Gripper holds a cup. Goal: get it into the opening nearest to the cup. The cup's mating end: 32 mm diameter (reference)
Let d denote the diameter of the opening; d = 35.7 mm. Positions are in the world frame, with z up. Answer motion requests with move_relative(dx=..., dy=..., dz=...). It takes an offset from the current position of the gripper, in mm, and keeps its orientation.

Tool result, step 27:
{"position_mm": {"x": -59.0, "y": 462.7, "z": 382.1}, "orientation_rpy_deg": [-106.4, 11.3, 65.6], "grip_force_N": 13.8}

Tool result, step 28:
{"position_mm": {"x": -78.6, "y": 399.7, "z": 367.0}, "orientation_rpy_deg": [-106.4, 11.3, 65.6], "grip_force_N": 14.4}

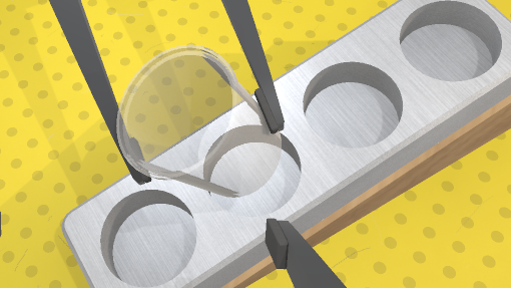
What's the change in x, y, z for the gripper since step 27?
{"x": -19.6, "y": -63.0, "z": -15.1}
